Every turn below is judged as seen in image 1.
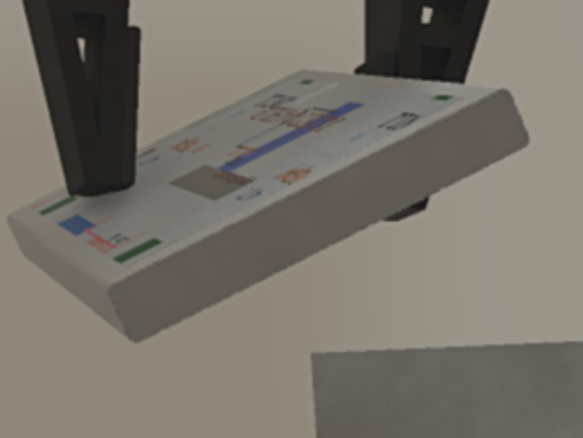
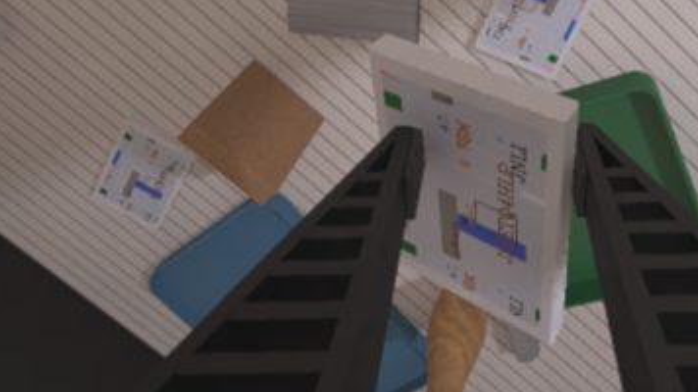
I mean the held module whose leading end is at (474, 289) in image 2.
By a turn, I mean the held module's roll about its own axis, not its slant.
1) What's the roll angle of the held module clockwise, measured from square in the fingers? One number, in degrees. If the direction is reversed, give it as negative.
-31

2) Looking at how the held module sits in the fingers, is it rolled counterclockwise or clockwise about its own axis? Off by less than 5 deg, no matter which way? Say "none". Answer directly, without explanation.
counterclockwise

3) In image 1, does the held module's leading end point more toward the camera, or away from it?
toward
